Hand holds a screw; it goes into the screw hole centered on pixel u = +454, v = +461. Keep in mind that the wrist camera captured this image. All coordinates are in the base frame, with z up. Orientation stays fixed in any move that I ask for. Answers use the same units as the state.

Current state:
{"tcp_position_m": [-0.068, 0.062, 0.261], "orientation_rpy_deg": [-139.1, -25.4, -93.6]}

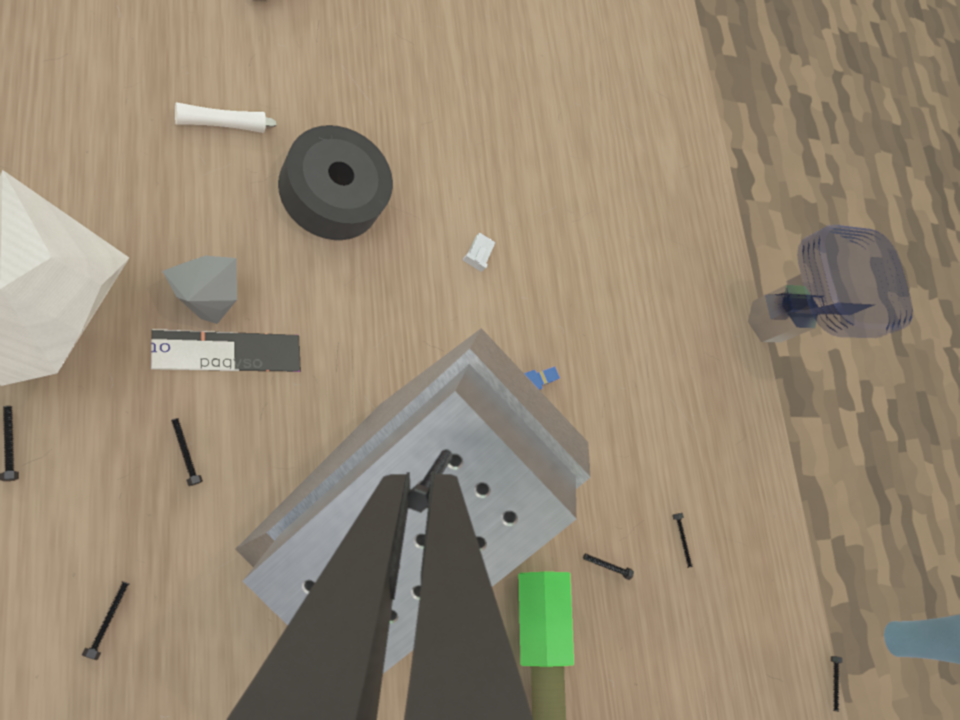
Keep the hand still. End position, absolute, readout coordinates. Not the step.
[-0.068, 0.062, 0.261]
